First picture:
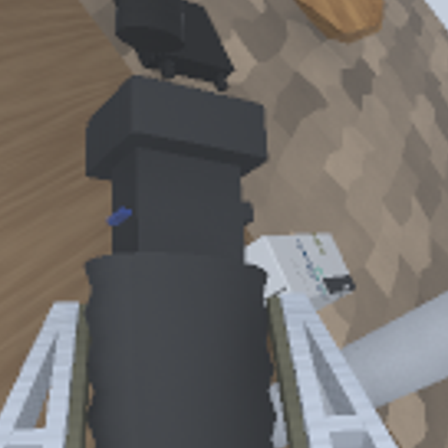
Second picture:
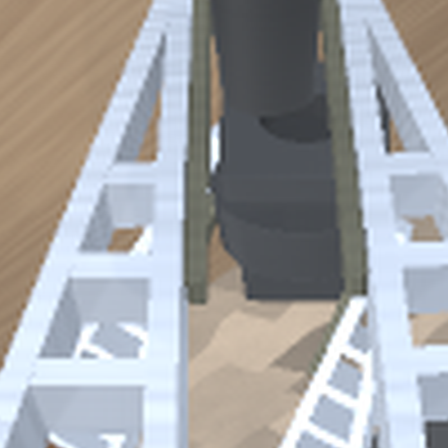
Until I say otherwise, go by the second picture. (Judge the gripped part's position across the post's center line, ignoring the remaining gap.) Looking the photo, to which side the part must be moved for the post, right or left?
Left
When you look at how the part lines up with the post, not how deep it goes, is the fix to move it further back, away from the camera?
No
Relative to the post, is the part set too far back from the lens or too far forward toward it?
Too far back from the lens, 1.5 mm.
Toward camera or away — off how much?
1.5 mm away from the camera.
